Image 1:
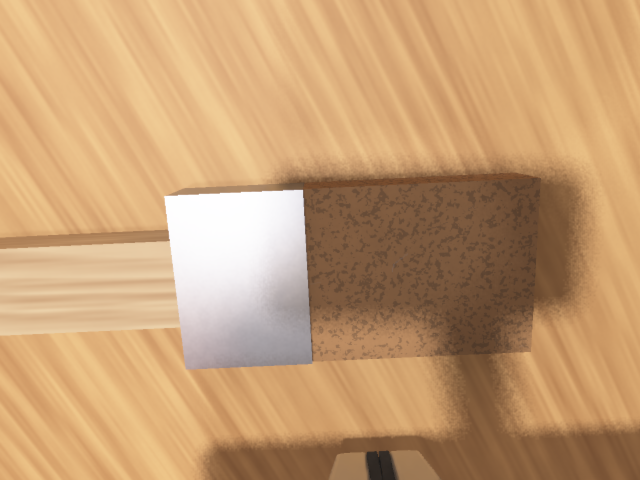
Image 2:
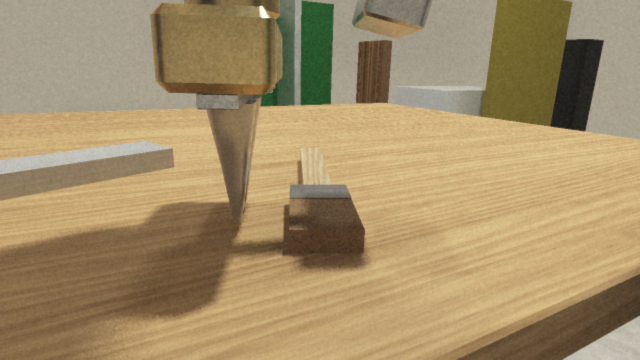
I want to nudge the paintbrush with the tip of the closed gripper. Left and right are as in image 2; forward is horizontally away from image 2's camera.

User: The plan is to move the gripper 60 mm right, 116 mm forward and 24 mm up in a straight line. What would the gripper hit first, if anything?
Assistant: Nothing
